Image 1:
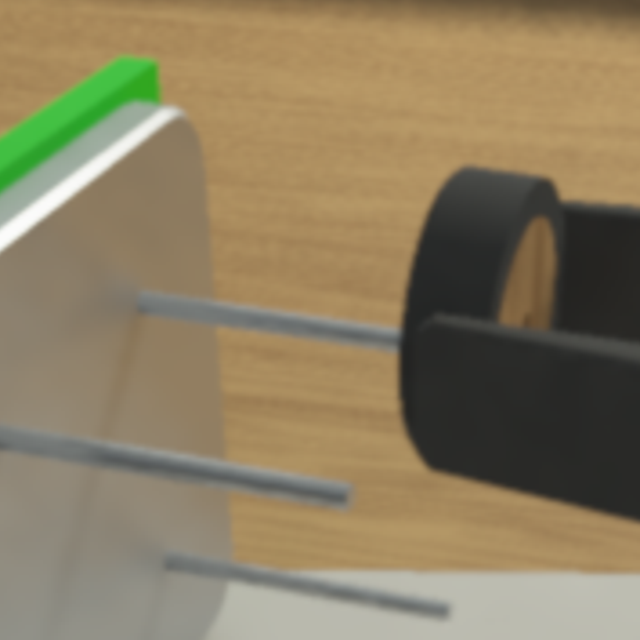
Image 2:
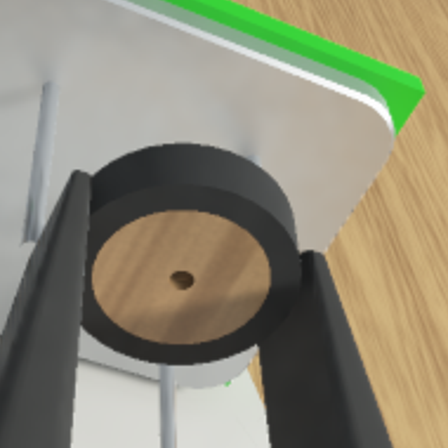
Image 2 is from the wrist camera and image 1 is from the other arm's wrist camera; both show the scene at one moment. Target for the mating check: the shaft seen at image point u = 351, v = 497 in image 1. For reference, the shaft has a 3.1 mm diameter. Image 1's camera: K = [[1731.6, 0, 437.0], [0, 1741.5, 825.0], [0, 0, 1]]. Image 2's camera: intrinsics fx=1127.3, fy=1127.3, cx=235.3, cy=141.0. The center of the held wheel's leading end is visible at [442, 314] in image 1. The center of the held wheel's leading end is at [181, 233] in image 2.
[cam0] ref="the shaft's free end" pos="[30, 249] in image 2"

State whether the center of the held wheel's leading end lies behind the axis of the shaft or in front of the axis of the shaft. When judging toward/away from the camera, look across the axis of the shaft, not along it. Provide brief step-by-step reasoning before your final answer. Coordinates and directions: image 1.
Image 1: leading end at [442, 314], shaft at [351, 497]
Image 2: leading end at [181, 233], shaft at [30, 249]
Let g be the gap along the axis, d the offset away from image 1's camera, and s the offset downward in image 1
s ≈ -21.3 mm
In image 1 it looks 6.9 mm out along the axis: 0.95 g + 0.3 d + 0.02 s = 6.9
In image 2 it looks 20.2 mm across the axis (right is positive): 0.74 d - 0.68 s = 20.2
Solving: g = 5.3 mm, d = 7.7 mm
Final answer: Behind

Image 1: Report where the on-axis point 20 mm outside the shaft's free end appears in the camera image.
[523, 527]

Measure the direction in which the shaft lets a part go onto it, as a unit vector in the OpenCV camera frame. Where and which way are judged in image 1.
[-0.95, -0.20, 0.22]

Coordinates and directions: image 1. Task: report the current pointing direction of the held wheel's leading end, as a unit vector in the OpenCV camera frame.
[-0.95, -0.22, 0.23]

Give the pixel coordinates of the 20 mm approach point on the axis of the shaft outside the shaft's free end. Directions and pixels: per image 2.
[17, 349]

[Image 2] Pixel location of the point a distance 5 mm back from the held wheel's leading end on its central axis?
[181, 256]

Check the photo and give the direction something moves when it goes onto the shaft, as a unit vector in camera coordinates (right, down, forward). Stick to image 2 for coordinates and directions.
[-0.07, -0.57, 0.82]

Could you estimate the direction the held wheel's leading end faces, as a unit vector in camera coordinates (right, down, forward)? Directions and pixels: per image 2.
[-0.04, -0.57, 0.82]

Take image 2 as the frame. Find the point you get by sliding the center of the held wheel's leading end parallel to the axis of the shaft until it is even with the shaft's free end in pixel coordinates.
[180, 210]

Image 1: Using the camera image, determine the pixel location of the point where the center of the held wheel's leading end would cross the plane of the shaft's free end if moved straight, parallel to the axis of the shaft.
[399, 307]

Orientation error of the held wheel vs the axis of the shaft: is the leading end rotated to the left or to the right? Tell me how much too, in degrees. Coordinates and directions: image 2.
1 degree right
